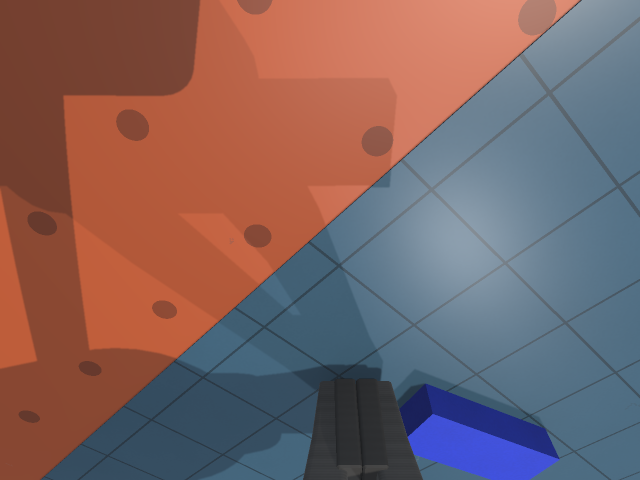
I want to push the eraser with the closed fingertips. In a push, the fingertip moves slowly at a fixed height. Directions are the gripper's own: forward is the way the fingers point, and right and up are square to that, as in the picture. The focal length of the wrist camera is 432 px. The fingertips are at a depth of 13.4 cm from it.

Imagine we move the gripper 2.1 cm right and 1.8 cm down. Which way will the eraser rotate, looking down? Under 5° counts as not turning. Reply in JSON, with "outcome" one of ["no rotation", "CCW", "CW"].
{"outcome": "CCW"}

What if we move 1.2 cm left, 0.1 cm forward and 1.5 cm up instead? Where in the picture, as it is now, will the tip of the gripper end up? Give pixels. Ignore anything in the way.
[314, 361]

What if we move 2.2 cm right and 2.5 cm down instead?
[417, 443]

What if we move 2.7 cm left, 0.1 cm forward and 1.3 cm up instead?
[265, 363]
